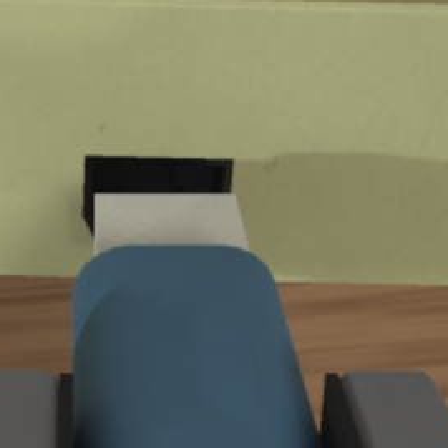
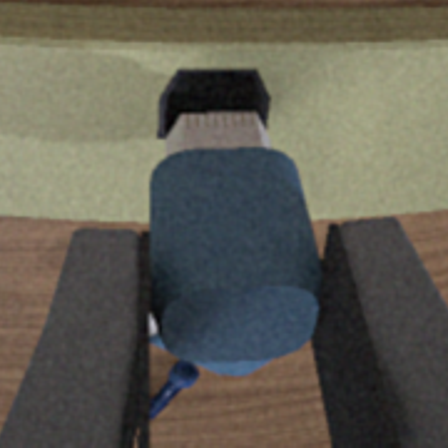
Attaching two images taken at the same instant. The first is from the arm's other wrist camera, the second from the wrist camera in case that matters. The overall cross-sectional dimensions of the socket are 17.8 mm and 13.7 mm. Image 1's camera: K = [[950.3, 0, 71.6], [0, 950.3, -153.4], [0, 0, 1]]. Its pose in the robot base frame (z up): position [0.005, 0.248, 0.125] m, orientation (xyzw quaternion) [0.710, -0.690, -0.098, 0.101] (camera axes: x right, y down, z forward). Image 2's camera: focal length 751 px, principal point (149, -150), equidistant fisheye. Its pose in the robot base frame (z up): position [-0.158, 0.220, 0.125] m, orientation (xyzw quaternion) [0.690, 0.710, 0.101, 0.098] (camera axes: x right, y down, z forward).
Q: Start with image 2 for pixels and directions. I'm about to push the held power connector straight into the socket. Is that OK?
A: Not yet. Move the held power connector 0.0020 m to the near side. Then push it straight in.
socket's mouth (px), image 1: (156, 207)
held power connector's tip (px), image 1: (163, 238)
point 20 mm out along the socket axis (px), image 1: (170, 317)
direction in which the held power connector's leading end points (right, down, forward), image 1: [0.00, -0.28, 0.96]
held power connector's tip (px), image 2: (217, 143)
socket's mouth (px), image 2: (214, 105)
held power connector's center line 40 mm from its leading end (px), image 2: (239, 326)
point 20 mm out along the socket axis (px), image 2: (224, 177)
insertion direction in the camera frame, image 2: [0.00, -0.28, 0.96]
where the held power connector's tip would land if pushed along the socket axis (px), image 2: (213, 114)
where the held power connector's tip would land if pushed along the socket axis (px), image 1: (157, 195)
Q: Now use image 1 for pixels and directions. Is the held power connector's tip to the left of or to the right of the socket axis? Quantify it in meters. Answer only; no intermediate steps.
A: right, 0.0004 m
